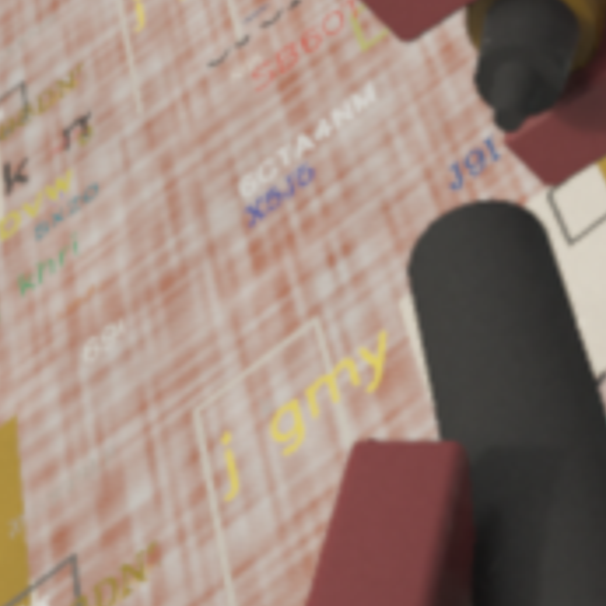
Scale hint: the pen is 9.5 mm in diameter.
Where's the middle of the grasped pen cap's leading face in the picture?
x=479, y=259

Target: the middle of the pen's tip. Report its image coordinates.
x=507, y=120

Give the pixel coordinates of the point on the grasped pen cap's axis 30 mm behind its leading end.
x=545, y=509

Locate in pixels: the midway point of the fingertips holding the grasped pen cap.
x=589, y=558

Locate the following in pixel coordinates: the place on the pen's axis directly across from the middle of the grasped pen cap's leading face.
x=490, y=186

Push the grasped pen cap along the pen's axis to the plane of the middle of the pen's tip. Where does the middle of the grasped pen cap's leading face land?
x=497, y=191

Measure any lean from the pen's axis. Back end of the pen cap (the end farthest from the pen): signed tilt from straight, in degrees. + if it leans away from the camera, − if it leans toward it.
-9.3°

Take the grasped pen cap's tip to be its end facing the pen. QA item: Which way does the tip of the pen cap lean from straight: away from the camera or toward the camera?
The tip leans 9.3° away from the camera.

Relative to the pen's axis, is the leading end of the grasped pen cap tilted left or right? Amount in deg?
Left, 17.9°

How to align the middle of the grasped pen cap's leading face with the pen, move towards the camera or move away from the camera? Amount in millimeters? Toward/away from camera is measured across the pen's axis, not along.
Towards, 8.2 mm

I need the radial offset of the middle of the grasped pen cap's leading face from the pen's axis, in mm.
8.2 mm
